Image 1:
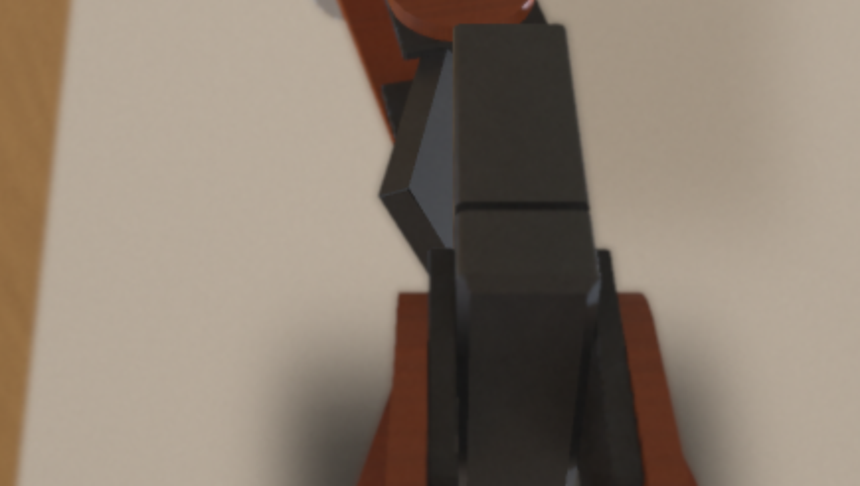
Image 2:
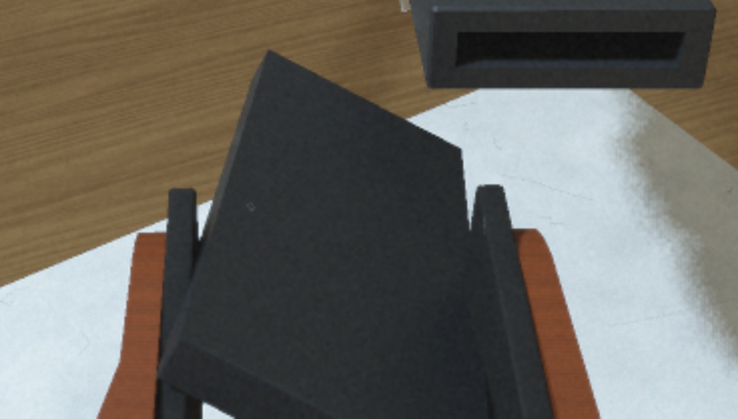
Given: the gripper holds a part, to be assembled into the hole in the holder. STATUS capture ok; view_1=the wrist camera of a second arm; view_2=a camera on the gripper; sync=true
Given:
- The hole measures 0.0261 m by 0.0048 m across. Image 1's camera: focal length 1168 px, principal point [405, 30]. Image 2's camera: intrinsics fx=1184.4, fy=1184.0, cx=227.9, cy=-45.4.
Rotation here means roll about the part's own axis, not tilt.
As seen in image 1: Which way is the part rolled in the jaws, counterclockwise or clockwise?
counterclockwise
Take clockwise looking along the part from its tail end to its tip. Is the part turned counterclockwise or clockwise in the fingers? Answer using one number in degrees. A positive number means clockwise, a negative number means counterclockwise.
27
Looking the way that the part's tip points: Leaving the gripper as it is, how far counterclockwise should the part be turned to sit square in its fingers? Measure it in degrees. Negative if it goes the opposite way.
27
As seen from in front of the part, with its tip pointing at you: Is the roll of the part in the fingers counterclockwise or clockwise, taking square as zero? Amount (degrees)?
counterclockwise, 27 degrees
